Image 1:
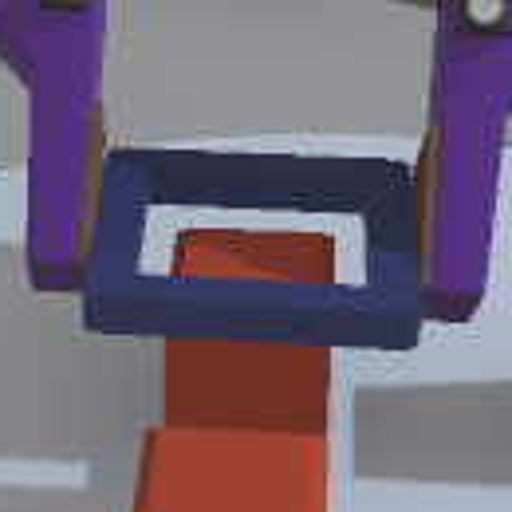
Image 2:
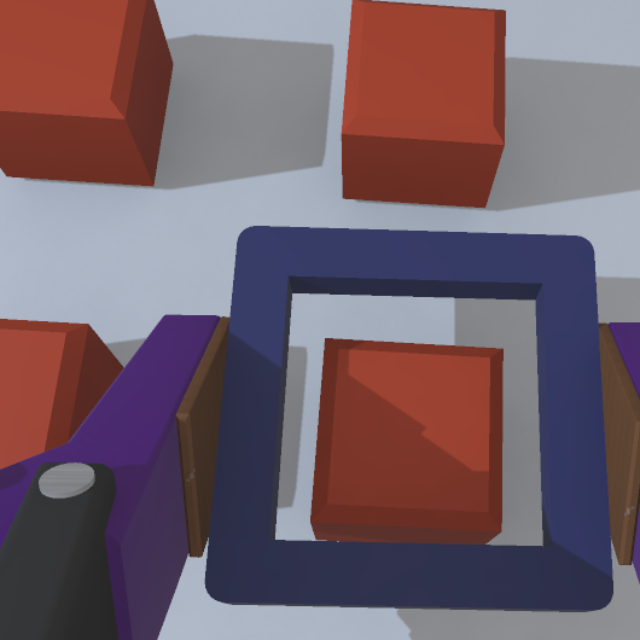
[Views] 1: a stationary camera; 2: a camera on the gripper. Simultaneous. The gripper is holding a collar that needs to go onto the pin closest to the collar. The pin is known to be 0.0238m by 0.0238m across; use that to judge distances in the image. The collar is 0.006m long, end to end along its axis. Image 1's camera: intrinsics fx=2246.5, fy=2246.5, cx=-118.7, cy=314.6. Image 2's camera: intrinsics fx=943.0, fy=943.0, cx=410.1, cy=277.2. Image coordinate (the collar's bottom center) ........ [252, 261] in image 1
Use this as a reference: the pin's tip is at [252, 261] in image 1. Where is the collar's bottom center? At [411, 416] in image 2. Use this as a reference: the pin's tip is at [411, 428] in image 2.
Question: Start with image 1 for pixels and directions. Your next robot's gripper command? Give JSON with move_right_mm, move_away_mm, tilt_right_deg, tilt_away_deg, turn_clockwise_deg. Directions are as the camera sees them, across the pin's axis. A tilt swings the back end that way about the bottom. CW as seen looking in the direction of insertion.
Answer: {"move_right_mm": 0.0, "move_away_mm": 1.3, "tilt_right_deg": -2, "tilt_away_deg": 0, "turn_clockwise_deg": 1}
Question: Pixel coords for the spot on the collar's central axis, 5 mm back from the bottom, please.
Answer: [254, 231]
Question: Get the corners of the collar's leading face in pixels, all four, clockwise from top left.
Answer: [106, 181], [407, 195], [419, 352], [81, 333]
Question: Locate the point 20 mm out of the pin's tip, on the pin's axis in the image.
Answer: [255, 138]
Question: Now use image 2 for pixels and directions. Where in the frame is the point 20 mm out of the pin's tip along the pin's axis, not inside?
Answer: [422, 387]
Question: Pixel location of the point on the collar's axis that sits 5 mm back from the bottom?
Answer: [413, 406]
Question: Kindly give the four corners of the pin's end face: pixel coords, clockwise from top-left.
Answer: [338, 348], [490, 357], [488, 512], [327, 503]
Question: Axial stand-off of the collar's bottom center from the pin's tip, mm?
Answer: 0.8 mm
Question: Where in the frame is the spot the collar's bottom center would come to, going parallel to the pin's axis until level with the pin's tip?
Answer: [411, 417]
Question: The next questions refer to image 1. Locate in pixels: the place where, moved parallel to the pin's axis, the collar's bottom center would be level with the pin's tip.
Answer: [252, 266]
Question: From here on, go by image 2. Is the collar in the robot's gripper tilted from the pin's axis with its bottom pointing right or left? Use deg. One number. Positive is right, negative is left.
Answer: 2
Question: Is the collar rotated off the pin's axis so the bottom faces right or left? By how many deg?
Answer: 2 degrees right
